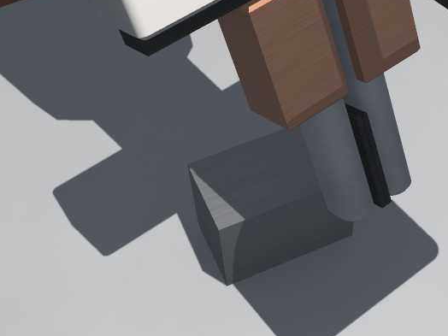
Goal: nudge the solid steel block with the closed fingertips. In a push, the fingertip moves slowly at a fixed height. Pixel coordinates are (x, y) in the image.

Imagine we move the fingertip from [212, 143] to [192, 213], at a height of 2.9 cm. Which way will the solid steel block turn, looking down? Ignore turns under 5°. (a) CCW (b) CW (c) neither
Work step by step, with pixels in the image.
In the image, it goes mostly down.
The center of mass is at [273, 201]. Projected to the push's height, it's at [273, 190].
The push's line passes left of the center of mass.
Pushing down, left of the center of mass, turns it counterclockwise.
Answer: a
